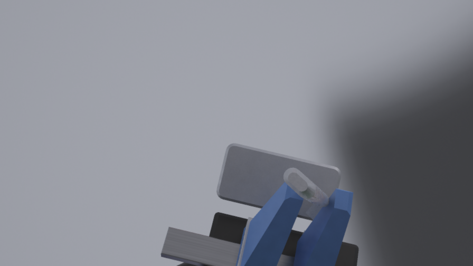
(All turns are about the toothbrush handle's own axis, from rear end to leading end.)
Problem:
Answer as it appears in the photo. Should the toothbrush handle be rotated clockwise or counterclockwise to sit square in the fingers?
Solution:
Counterclockwise
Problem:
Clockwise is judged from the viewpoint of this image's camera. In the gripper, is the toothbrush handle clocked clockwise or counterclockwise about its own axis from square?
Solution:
Clockwise
